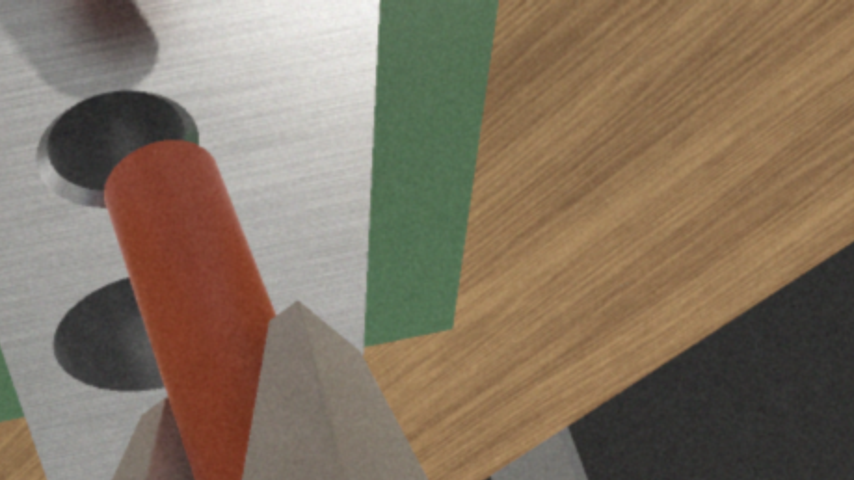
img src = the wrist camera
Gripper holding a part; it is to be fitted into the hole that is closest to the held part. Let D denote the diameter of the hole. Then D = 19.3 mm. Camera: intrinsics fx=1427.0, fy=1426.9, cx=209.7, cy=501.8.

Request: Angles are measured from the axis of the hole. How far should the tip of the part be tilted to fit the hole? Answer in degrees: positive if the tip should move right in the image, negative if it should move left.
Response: +5°
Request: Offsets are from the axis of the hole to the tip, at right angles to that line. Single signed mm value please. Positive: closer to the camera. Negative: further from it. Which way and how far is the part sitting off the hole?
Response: 9
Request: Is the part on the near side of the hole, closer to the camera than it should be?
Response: Yes
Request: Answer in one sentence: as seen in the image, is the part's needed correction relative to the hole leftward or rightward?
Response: Its needed correction is leftward.
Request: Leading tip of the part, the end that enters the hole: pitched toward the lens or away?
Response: Away
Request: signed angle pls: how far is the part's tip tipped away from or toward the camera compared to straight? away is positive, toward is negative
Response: +4°
